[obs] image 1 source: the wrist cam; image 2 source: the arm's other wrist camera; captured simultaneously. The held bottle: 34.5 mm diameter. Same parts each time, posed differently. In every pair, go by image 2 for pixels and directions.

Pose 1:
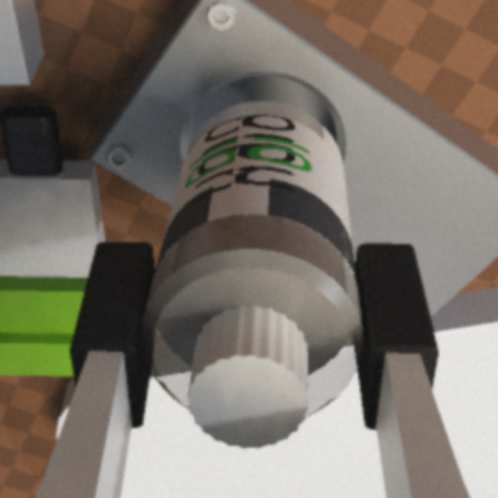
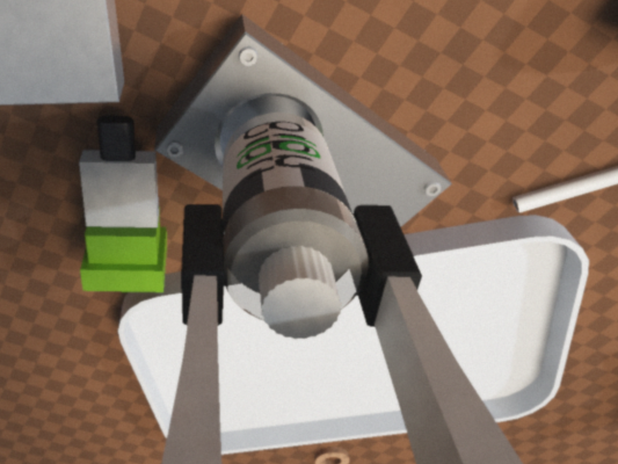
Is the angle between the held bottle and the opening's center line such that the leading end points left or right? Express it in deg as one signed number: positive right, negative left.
0
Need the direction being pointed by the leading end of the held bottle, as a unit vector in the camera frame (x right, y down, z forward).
[0.04, -0.51, 0.86]

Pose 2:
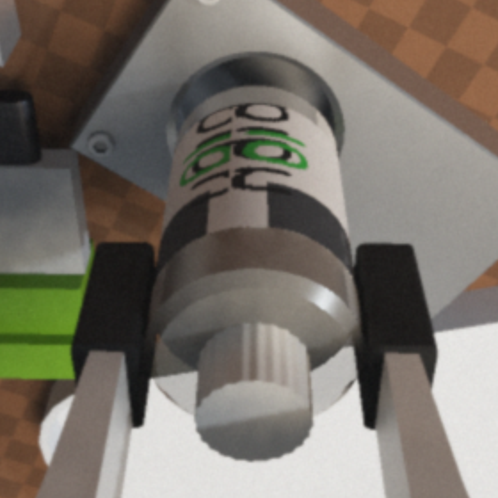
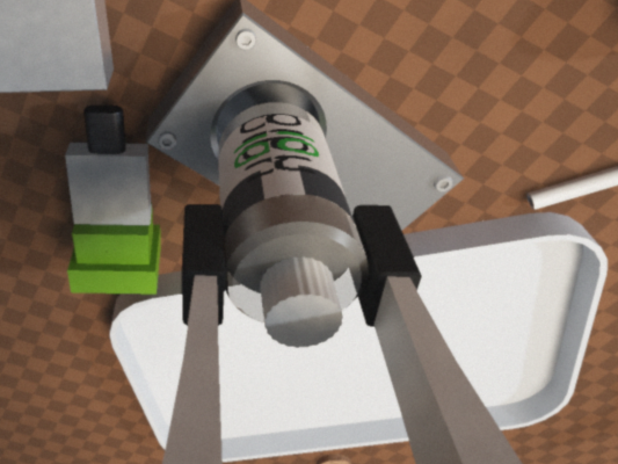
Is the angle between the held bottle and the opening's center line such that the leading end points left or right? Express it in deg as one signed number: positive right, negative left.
0
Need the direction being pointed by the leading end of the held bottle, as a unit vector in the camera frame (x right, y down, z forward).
[0.01, -0.60, 0.80]
